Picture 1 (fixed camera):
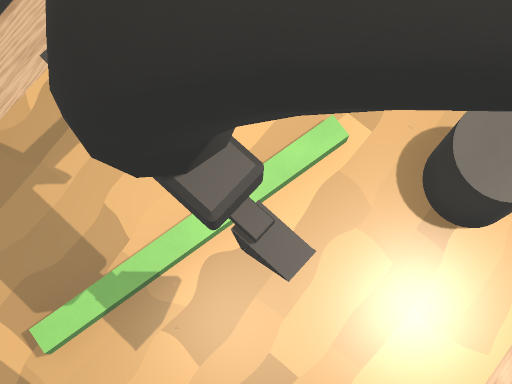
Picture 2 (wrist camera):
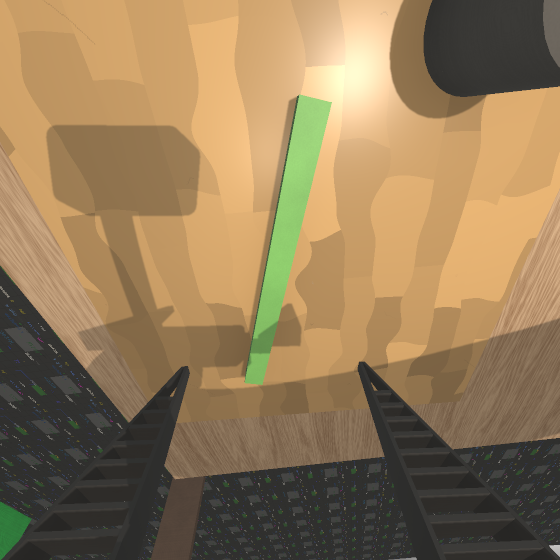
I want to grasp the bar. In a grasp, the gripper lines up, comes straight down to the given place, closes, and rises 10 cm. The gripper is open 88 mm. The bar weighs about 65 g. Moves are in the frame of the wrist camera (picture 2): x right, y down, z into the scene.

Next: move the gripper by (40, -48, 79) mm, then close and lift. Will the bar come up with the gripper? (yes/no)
no

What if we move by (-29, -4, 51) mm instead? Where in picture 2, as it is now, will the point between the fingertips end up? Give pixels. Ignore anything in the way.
(235, 338)

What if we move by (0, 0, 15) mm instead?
(274, 358)

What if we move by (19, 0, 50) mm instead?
(302, 344)

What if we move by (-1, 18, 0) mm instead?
(273, 401)

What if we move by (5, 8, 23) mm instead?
(283, 368)

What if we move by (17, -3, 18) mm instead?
(303, 352)

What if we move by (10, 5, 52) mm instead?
(289, 349)
